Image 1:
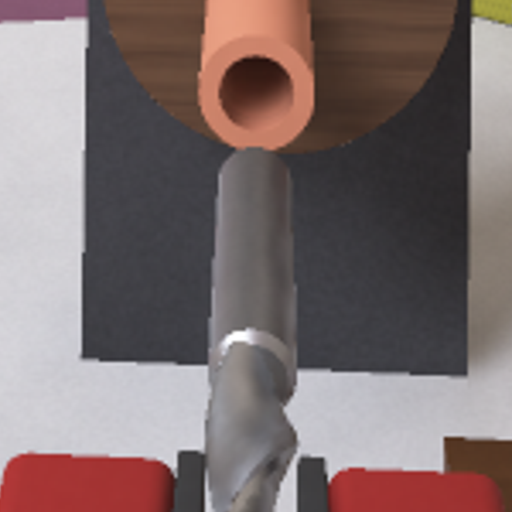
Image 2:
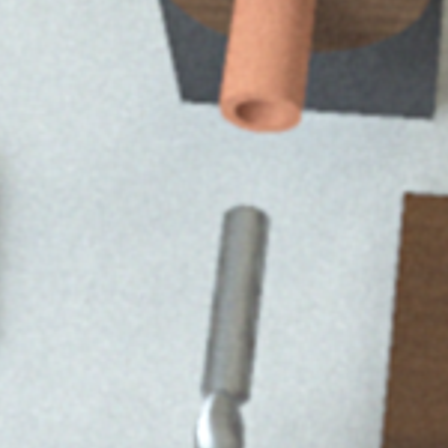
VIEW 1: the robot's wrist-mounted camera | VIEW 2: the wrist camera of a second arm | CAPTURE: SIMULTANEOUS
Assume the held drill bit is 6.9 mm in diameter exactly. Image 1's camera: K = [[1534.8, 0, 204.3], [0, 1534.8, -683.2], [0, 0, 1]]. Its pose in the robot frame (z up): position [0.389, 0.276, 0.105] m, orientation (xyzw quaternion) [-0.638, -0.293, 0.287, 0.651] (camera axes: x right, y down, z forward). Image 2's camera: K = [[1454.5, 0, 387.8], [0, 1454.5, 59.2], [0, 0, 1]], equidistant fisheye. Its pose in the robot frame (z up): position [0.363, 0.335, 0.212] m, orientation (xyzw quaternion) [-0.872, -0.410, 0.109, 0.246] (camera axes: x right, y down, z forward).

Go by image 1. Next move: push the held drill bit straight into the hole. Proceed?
Yes. It's lined up and straight, so slide it straight in.
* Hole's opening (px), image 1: (256, 93)
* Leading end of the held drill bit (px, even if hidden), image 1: (254, 179)
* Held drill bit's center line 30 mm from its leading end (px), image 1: (252, 397)
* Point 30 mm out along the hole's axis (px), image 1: (253, 265)
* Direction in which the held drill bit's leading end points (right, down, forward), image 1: [0.04, 0.01, 1.00]
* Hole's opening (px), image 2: (260, 113)
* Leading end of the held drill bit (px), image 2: (247, 213)
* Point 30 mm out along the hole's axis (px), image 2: (236, 302)
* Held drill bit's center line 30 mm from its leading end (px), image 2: (222, 414)
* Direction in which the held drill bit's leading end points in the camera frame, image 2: [0.07, -0.85, 0.52]
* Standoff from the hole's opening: 16.3 mm
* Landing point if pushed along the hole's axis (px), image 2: (260, 114)
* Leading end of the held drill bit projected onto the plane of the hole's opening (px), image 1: (256, 94)
